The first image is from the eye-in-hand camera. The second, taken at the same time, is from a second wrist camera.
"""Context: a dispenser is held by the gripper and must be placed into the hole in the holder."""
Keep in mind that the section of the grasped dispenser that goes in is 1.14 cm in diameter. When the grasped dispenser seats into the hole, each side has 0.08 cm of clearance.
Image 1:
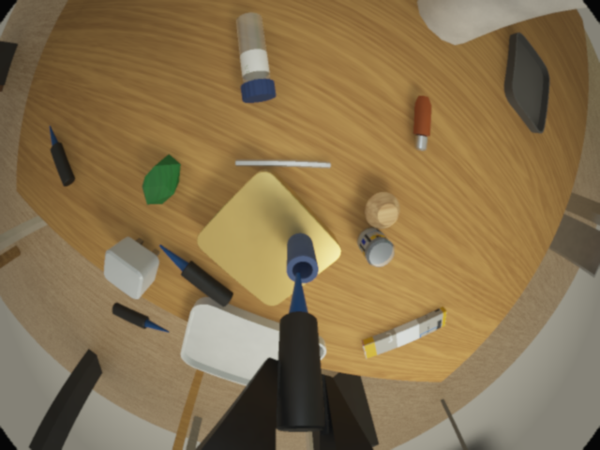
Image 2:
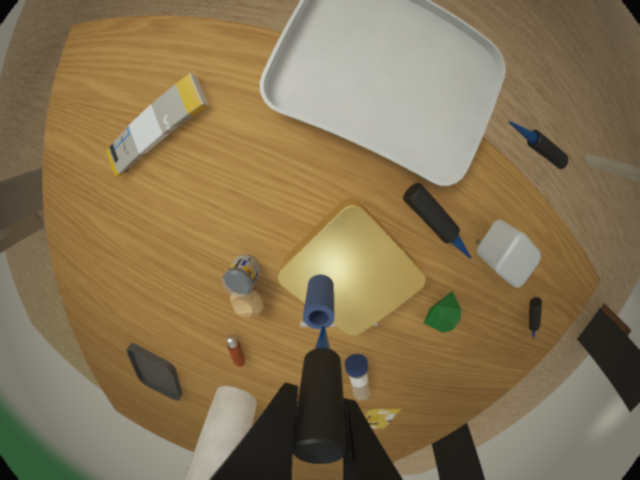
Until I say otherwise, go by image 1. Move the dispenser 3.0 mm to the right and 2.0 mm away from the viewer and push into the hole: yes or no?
No. Tilt the dispenser's tail end 2 deg to the right and 12 deg toward the viewer, pivoting on its tip. Then make that move, and push it straight in.
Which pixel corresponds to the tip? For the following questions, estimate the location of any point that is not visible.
(297, 273)
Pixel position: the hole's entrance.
(302, 270)
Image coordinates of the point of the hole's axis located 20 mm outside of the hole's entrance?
(304, 289)
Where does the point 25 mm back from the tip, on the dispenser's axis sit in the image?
(298, 307)
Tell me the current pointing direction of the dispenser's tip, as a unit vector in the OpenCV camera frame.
[-0.02, -0.53, 0.85]
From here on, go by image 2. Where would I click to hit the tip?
(323, 327)
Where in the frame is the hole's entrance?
(318, 318)
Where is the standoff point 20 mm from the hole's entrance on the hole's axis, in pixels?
(317, 340)
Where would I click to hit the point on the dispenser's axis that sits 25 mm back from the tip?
(322, 351)
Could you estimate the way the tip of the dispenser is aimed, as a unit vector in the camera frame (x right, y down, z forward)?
[0.03, -0.18, 0.98]
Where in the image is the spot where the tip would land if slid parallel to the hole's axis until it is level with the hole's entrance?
(323, 319)
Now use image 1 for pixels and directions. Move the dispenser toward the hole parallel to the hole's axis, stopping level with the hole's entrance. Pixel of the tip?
(297, 268)
